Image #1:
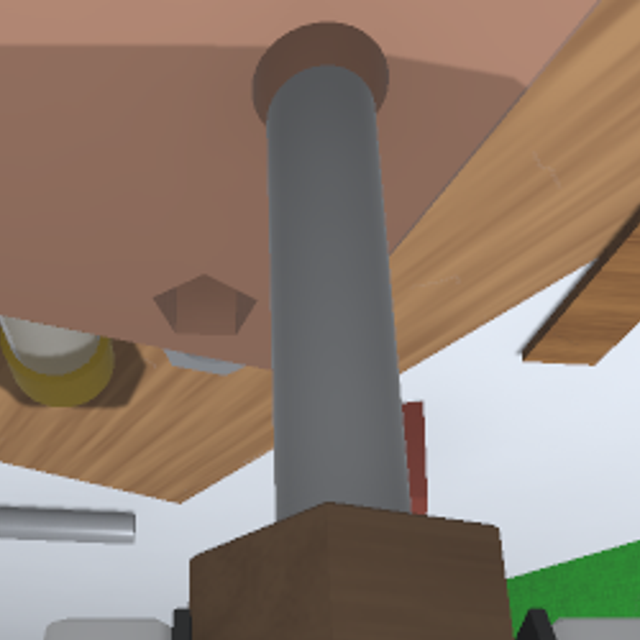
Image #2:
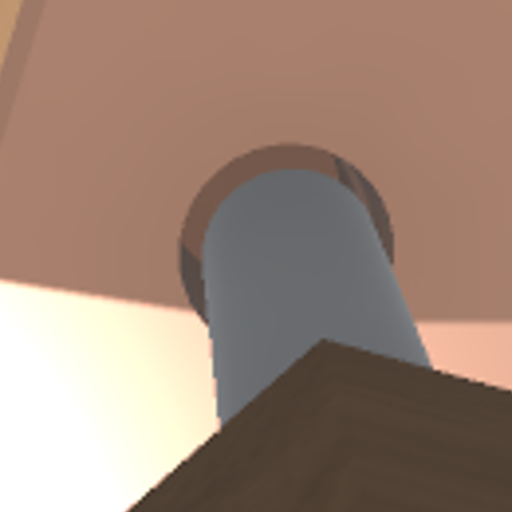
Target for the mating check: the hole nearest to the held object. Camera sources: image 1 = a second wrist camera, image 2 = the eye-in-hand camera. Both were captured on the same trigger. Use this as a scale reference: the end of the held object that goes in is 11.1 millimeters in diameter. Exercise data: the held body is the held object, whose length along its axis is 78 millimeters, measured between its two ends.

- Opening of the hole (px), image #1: (319, 89)
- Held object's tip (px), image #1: (320, 121)
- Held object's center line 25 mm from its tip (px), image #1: (331, 318)
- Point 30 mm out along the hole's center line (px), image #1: (322, 353)
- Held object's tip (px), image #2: (289, 255)
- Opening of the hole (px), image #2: (286, 254)
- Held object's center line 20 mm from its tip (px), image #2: (317, 367)
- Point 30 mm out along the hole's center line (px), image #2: (343, 358)
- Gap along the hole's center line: 3.4 mm
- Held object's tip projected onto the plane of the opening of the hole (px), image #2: (284, 246)
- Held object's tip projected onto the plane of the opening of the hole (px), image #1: (320, 93)
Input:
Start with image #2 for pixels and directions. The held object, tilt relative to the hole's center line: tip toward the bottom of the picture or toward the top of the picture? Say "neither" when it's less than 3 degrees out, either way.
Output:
Up
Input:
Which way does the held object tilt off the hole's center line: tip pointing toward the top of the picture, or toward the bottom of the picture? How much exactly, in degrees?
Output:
7 degrees up
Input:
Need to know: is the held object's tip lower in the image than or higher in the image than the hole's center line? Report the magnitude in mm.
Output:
0.5 mm higher
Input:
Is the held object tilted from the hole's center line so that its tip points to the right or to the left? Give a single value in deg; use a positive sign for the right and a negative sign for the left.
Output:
1
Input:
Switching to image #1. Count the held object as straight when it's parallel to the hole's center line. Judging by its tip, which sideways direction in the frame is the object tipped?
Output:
Left
